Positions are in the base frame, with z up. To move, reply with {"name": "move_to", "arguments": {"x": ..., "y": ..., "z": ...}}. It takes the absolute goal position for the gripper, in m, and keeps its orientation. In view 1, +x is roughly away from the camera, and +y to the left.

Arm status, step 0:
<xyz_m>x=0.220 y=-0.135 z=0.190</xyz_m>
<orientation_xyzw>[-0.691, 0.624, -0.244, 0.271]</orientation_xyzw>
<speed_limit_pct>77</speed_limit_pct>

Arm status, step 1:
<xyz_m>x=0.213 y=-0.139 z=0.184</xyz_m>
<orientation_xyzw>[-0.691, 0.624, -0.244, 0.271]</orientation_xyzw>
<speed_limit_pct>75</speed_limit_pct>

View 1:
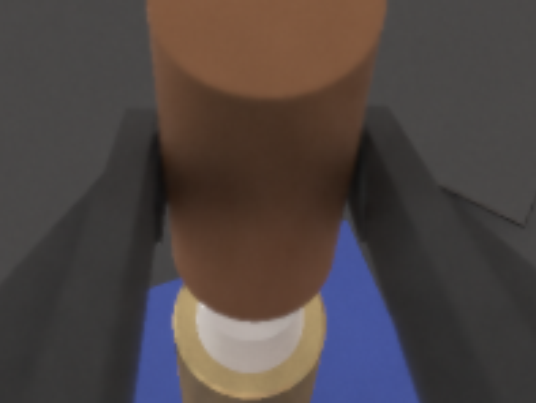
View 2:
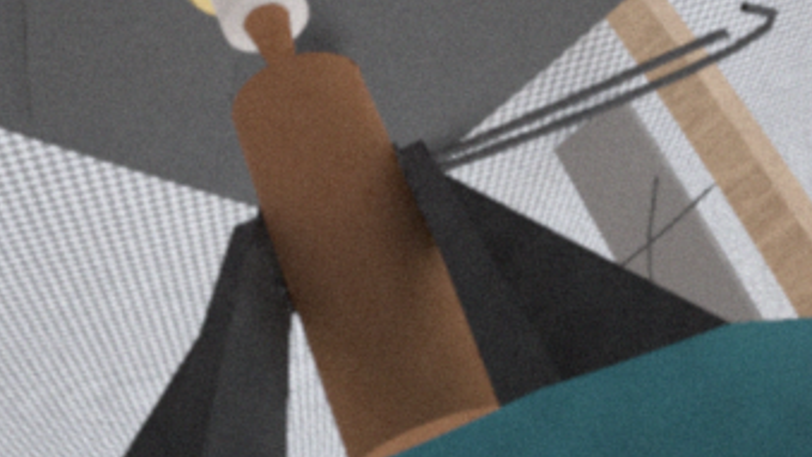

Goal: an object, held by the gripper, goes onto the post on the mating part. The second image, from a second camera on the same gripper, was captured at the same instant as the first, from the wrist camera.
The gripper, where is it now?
x=0.213 y=-0.139 z=0.184
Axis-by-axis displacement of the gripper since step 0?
x=-0.007 y=-0.004 z=-0.006
